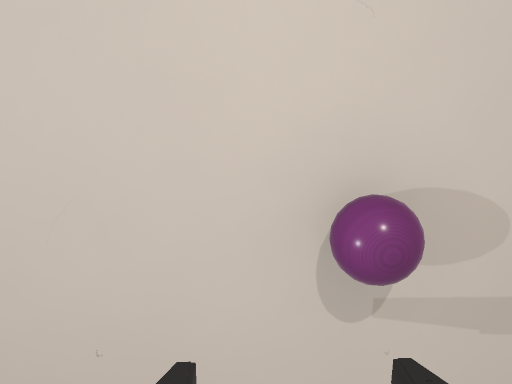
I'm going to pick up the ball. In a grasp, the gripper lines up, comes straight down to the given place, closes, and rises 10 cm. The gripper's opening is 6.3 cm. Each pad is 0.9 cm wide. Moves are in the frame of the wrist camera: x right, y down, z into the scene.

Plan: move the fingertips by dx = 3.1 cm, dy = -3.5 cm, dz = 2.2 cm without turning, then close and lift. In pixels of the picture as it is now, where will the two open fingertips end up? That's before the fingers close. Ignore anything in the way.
[286, 254] and [451, 252]

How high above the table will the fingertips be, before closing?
1.8 cm

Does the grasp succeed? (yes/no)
yes
